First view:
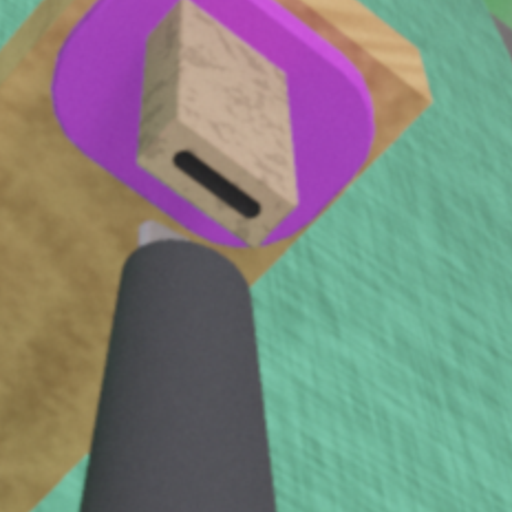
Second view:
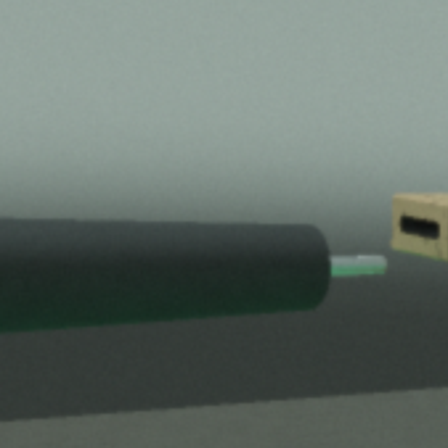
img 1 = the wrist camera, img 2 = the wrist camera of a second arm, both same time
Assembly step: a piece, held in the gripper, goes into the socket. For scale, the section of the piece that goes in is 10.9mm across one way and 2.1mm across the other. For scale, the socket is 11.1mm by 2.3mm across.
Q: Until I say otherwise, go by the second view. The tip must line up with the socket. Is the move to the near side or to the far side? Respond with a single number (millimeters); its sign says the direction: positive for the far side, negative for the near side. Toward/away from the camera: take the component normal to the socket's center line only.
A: -0.6
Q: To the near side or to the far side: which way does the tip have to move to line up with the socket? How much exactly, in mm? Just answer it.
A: near side, 0.6 mm
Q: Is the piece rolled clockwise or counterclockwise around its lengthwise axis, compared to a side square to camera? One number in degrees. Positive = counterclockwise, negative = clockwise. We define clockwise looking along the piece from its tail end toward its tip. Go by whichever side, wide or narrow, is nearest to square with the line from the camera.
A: 1.7
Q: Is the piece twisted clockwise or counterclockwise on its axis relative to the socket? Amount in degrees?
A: counterclockwise, 8.6 degrees
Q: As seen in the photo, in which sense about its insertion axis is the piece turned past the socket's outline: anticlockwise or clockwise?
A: anticlockwise
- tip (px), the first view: (187, 248)
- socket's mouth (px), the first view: (217, 184)
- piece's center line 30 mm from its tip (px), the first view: (182, 427)
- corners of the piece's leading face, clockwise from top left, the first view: (148, 217), (236, 264), (225, 278), (138, 232)
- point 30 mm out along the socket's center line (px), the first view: (218, 347)
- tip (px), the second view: (367, 265)
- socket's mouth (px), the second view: (419, 227)
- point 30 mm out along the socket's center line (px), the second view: (190, 231)
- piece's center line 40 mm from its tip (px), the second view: (47, 274)
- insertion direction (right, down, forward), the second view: [0.89, 0.02, 0.46]
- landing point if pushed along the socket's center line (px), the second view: (418, 264)
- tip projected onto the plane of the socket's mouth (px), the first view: (188, 214)
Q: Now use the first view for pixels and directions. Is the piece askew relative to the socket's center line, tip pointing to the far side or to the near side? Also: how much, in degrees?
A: far side, 0.1 degrees
